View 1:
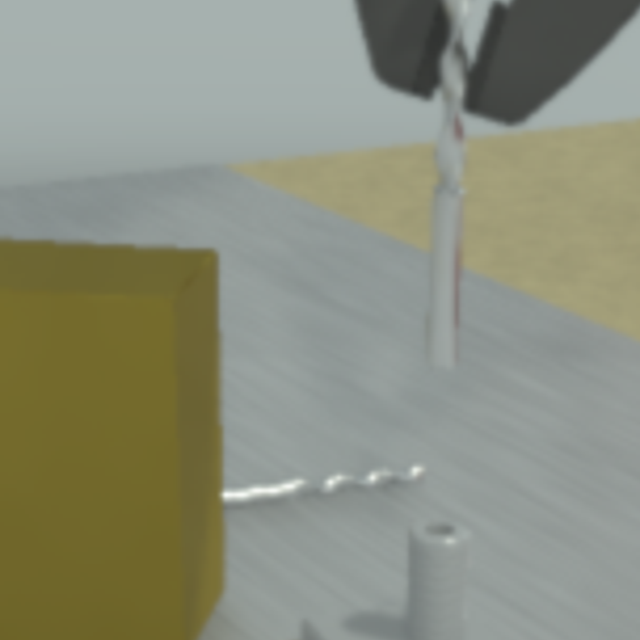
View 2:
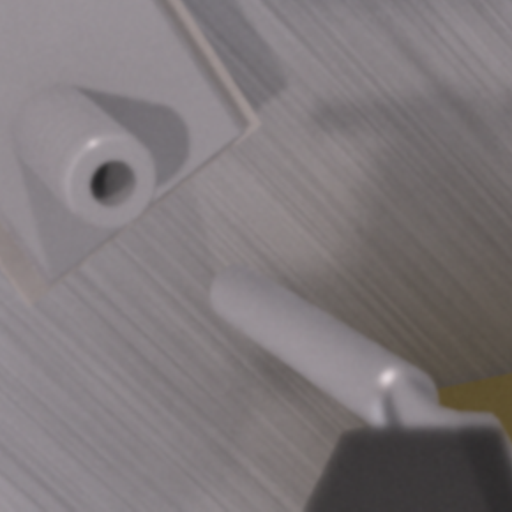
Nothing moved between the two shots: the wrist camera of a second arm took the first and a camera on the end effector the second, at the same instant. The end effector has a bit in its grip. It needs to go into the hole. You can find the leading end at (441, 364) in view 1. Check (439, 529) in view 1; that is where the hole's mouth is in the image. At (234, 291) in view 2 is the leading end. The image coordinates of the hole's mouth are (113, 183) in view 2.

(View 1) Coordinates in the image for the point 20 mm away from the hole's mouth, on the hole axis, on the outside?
(443, 401)

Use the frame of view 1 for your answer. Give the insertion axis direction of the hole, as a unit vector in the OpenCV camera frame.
[-0.01, 0.87, 0.50]

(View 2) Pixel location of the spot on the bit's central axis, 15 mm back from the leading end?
(321, 348)

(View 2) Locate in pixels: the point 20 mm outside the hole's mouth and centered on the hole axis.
(199, 266)

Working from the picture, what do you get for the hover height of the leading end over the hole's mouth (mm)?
26 mm

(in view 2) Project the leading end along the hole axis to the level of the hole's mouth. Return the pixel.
(117, 180)

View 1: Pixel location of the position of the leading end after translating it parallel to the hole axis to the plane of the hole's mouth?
(436, 529)

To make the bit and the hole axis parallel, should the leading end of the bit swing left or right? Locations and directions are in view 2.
left

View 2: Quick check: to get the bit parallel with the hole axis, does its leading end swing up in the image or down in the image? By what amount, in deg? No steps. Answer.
up, 9 degrees

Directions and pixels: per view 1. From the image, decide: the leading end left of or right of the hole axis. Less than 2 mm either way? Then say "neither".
neither
